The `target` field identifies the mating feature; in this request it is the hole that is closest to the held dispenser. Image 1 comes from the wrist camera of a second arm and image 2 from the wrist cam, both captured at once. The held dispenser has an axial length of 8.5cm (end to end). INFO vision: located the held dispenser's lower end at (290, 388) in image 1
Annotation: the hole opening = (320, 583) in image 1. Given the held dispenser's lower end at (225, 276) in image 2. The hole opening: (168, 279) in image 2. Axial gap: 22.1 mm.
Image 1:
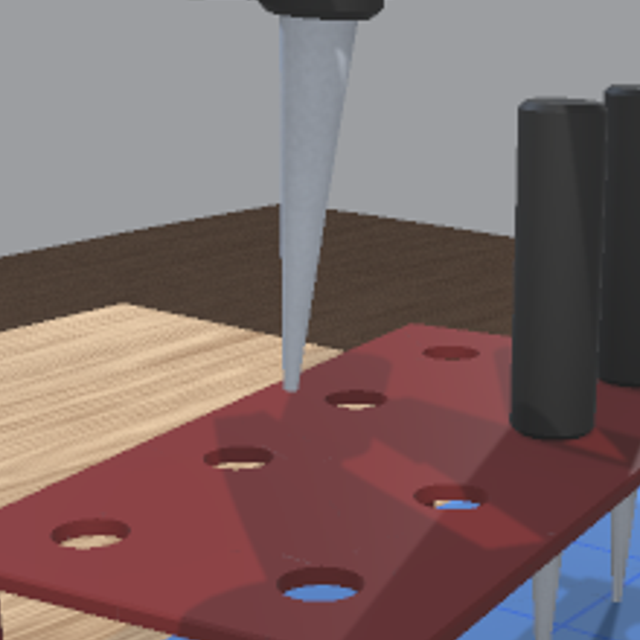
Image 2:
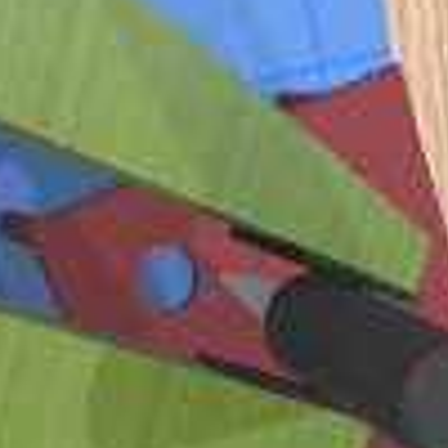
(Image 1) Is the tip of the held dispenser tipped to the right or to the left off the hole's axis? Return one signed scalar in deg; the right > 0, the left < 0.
-5

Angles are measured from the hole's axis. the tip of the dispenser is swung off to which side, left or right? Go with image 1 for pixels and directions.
left

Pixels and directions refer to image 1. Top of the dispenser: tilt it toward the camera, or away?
Away
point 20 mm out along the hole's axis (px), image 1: (318, 405)
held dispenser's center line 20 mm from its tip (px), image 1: (304, 199)
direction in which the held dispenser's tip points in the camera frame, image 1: [-0.09, 0.89, 0.45]
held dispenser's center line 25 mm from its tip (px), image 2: (276, 305)
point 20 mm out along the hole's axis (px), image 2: (213, 295)
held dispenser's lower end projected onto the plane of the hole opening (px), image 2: (173, 259)
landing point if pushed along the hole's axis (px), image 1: (294, 587)

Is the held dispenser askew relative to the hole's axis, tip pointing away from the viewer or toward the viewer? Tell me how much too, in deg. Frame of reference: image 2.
5° away

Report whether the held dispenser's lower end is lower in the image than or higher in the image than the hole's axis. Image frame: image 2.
higher

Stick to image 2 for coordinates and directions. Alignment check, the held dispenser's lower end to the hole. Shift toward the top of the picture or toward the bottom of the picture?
down

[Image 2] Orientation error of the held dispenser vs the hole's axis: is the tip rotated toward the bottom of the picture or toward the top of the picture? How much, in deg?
3° up

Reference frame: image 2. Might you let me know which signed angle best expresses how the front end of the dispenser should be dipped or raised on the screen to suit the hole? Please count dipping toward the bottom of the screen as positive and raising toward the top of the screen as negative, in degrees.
+3°
